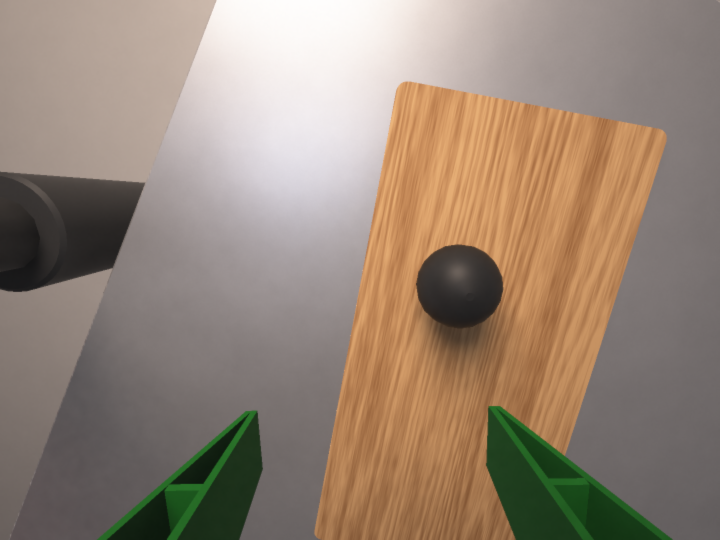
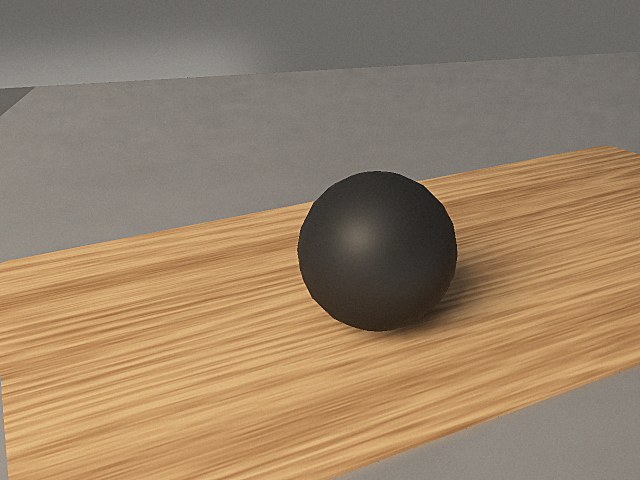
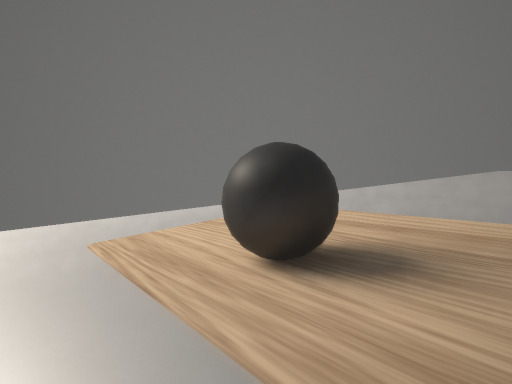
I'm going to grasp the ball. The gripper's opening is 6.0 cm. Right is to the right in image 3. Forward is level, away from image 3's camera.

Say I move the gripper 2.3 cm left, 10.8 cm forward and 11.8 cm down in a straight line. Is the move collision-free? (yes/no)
yes
